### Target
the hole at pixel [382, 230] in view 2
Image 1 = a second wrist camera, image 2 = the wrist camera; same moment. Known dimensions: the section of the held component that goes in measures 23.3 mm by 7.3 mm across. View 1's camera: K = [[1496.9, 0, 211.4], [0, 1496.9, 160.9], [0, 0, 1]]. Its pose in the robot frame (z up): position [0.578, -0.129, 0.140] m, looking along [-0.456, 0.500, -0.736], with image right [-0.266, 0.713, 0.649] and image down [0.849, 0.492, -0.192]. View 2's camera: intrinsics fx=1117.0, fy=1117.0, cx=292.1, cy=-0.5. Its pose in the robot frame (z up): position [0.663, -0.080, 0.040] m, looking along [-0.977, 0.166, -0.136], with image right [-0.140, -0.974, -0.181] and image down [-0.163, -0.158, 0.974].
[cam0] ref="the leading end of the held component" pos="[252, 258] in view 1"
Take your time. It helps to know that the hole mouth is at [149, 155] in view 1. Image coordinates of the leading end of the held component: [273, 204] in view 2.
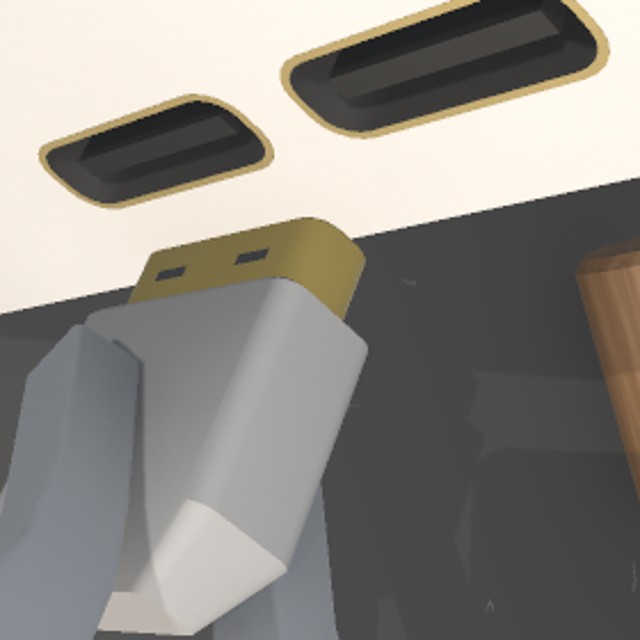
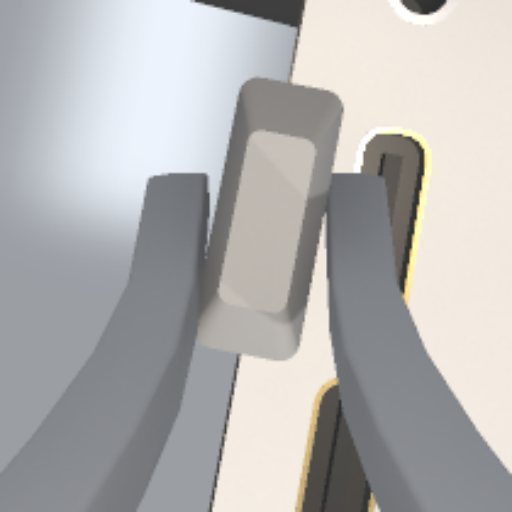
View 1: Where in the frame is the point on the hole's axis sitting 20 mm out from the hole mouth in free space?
[45, 362]

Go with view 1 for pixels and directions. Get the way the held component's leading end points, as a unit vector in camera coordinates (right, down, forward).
[0.36, -0.77, 0.53]

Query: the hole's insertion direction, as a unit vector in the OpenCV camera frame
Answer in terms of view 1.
[0.36, -0.77, 0.52]

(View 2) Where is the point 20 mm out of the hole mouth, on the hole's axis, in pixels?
[397, 242]

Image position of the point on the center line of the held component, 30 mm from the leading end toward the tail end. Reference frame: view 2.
[268, 218]

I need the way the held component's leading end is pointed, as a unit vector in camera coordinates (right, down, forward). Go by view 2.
[0.00, 0.13, 0.99]

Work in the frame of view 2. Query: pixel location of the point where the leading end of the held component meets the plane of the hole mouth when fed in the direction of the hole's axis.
[273, 204]

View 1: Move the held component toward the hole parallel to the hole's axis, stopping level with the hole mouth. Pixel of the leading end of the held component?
[254, 254]

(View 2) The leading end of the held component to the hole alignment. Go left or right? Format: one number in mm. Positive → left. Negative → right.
-13

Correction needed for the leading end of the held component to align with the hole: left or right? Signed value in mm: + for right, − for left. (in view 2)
13

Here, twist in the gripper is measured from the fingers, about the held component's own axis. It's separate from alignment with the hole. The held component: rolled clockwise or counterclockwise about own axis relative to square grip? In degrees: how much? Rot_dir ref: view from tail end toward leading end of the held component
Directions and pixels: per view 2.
Clockwise, 11°

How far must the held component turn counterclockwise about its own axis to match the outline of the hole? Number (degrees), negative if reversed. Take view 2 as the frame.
1

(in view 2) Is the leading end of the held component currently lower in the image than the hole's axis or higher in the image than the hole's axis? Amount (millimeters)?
Higher, 3 mm

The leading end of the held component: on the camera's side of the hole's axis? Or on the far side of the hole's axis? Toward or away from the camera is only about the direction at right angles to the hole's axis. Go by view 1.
Far side

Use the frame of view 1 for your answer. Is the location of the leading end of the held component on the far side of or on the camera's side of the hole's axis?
Far side
